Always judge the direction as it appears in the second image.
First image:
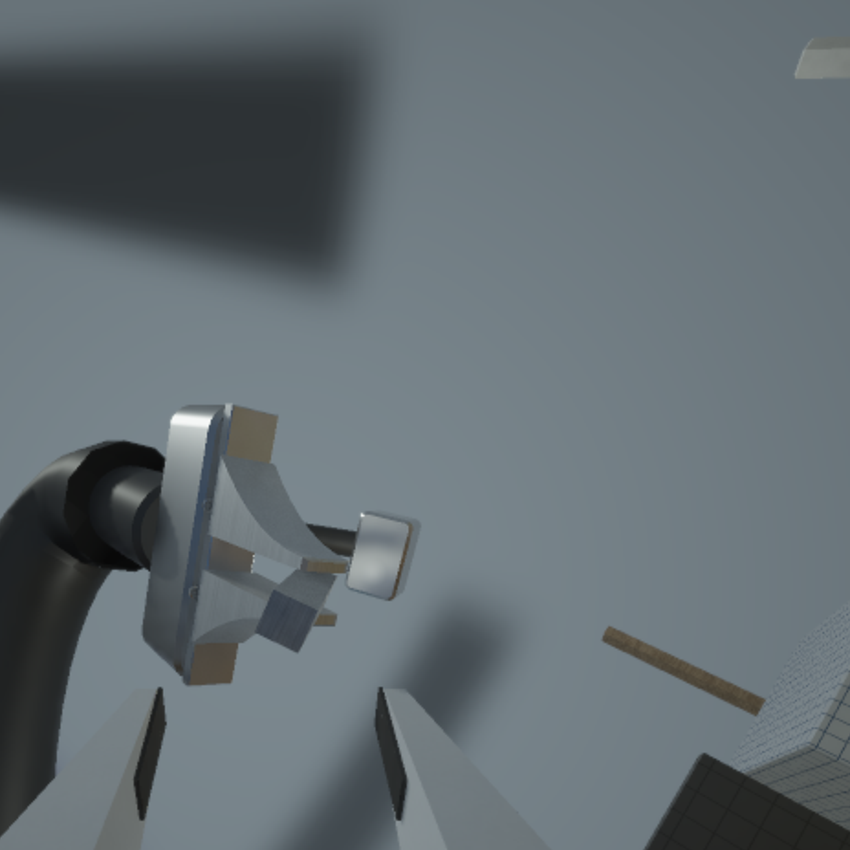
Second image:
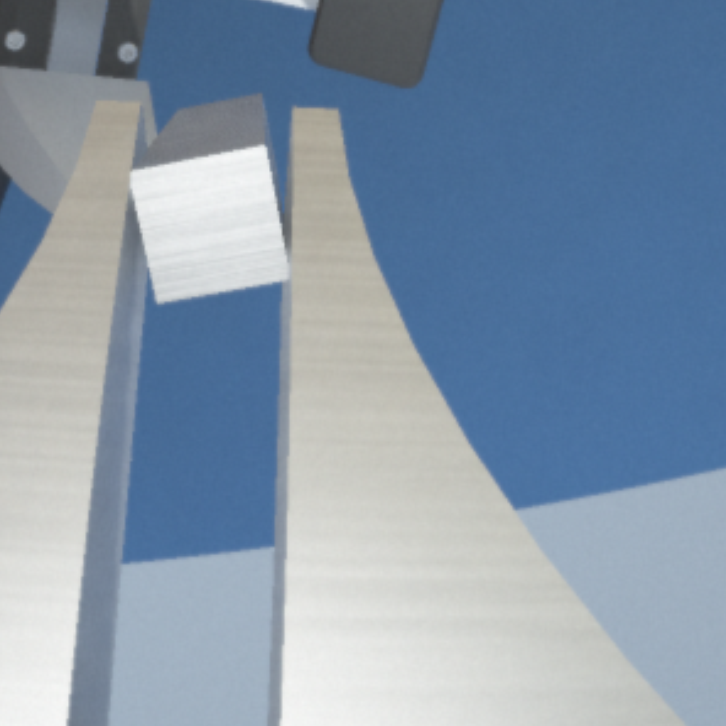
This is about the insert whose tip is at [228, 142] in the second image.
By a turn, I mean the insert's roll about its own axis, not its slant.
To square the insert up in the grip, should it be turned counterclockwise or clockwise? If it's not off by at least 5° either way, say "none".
Clockwise
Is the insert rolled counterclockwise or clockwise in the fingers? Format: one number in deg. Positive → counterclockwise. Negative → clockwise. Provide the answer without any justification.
13
